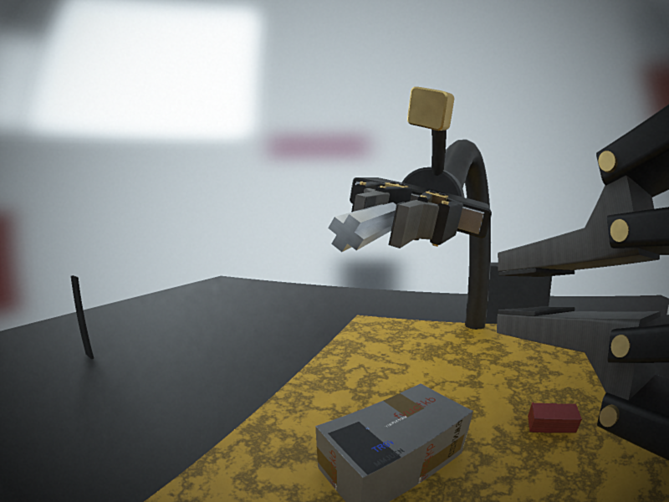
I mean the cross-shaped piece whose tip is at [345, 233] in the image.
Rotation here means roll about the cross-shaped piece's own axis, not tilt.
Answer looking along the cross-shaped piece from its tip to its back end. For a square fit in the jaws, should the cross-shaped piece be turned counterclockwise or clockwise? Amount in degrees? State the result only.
counterclockwise, 22°

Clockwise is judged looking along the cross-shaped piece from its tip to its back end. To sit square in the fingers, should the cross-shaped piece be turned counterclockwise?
yes

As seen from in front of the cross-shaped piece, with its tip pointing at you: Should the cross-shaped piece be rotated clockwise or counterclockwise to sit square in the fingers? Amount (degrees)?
counterclockwise, 22°
